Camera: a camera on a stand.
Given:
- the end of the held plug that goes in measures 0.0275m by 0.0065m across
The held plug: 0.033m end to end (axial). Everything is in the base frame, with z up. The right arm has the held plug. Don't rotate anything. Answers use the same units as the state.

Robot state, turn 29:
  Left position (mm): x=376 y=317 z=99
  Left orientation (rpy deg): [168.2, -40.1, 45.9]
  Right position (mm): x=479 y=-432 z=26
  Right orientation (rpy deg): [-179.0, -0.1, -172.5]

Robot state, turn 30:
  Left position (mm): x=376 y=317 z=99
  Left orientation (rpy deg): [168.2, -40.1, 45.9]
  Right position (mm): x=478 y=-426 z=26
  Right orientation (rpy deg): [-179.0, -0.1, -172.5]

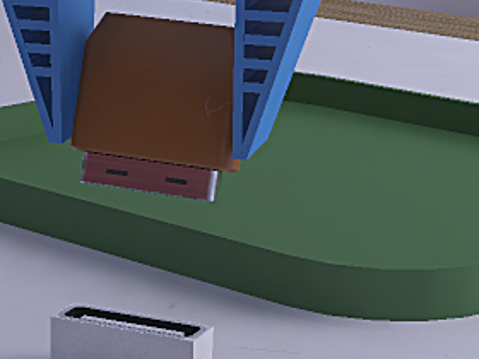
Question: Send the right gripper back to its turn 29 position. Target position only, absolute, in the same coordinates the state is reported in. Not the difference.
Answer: x=479 y=-432 z=26

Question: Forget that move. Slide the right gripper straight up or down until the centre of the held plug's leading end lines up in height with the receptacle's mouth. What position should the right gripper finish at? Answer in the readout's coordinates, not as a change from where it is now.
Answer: x=478 y=-426 z=1

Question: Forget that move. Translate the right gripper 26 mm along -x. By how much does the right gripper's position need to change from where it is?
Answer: x=-26 y=0 z=0
